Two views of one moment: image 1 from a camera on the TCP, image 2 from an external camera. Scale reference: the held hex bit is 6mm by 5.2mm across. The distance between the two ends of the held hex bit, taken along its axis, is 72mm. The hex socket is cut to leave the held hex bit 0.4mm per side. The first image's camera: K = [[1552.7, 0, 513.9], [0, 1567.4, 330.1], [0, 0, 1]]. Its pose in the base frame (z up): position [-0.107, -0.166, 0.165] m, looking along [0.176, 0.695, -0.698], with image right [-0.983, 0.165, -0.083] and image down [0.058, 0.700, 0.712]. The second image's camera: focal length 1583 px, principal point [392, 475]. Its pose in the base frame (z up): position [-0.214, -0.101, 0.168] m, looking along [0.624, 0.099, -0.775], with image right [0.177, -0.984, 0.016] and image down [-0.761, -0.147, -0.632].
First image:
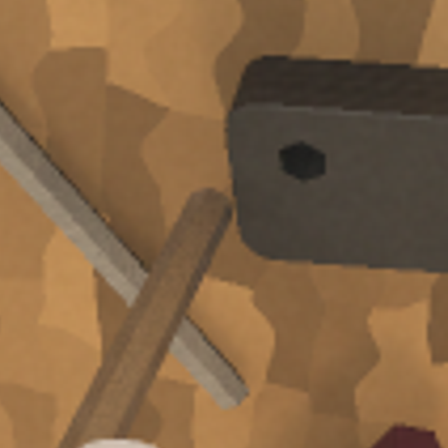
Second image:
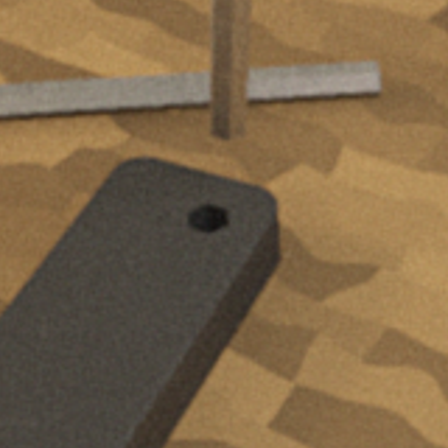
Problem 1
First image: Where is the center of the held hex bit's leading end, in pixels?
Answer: [212, 203]

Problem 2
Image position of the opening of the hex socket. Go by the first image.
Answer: [302, 161]

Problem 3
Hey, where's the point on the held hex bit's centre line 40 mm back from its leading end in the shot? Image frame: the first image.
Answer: [100, 426]

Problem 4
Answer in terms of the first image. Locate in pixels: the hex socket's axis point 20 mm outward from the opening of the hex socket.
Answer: [273, 267]

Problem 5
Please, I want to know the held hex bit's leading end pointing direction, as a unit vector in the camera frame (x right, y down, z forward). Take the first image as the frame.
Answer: [0.16, -0.66, 0.73]

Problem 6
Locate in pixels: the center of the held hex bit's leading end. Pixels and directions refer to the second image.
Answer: [227, 131]

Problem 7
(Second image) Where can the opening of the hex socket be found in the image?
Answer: [208, 218]

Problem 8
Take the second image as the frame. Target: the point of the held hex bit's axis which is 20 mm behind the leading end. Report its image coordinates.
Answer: [231, 10]

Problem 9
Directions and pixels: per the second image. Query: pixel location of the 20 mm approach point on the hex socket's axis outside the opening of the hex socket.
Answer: [197, 108]

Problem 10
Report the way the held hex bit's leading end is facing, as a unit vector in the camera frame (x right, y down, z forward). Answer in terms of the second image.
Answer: [-0.10, 0.67, 0.74]

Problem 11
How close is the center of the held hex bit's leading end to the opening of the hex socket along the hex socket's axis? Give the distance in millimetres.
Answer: 8.2 mm

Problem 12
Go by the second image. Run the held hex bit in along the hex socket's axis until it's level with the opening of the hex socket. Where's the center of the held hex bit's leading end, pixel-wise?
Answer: [231, 174]

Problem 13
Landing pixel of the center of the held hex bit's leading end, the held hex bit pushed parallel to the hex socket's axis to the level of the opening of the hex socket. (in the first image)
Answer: [226, 162]

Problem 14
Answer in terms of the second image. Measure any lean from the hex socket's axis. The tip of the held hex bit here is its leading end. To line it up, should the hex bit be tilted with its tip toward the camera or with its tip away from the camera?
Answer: Tilt it 3° with its tip away from the camera.

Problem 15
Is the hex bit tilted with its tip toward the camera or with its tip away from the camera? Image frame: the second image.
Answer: It's tilted 3° with its tip toward the camera.

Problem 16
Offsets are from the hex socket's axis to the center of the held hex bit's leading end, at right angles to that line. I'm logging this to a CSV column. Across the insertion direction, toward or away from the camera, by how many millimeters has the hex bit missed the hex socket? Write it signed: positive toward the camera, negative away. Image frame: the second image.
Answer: -9.5

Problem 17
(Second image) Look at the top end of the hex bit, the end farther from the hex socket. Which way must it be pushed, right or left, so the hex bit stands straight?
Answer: Left

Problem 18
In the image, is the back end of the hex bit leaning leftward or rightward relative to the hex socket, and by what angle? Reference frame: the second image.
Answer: Rightward, 5°
